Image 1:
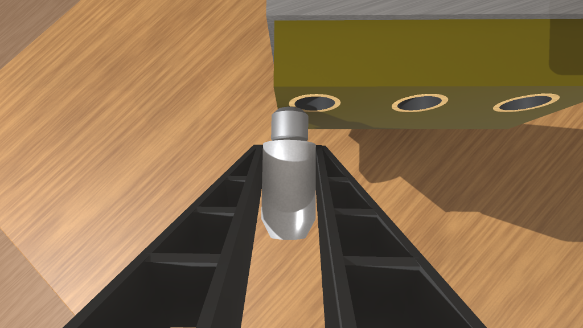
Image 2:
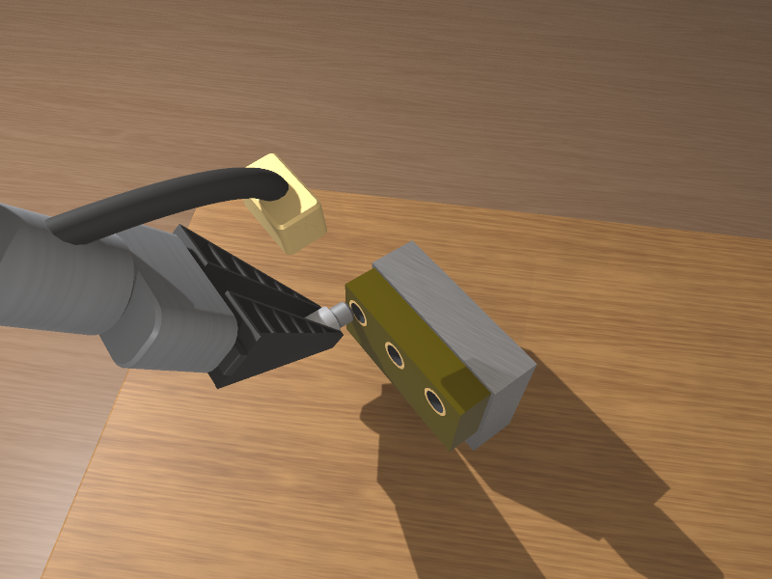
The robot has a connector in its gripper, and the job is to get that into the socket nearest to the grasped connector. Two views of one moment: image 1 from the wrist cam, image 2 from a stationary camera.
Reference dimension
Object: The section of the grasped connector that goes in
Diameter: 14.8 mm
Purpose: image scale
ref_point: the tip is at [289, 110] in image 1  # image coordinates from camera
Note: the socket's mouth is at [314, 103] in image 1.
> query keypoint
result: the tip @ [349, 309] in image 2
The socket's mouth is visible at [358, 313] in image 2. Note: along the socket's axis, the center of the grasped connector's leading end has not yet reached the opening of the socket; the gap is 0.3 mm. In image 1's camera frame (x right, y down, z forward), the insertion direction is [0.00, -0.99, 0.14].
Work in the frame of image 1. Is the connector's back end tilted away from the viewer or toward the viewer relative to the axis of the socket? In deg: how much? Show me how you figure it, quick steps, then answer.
If it were straight, the connector would be seen about 71° from end-on
It's seen about 73° from end-on
Its back end leans 73 - 71 = 2° away from the viewer, so its tip points toward the viewer
So: Away, 2°
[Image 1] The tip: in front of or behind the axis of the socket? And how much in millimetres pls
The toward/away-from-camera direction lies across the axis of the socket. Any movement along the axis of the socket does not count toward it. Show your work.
Image 1: tip at [289, 110], socket at [314, 103]
Image 2: tip at [349, 309], socket at [358, 313]
Let g be the gap along the axis, d the offset away from image 1's camera, and s the offset to the right in image 1
s ≈ -9.7 mm
In image 1 it looks 2.5 mm out along the axis: 0.94 g + 0.34 d + 0.02 s = 2.5
In image 2 it looks -4.9 mm across the axis (down is positive): 0.51 d + 0.86 s = -4.9
Solving: g = 0.4 mm, d = 6.7 mm
So: Behind, 6.7 mm
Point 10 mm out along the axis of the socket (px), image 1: [314, 129]
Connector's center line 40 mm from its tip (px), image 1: [288, 210]
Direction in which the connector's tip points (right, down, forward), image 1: [0.01, -0.99, 0.11]
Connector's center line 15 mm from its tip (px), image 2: [330, 320]
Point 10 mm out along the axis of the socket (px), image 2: [345, 320]
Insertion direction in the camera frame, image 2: [0.80, -0.47, 0.38]
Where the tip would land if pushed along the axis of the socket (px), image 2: [349, 309]
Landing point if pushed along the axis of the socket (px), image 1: [289, 109]
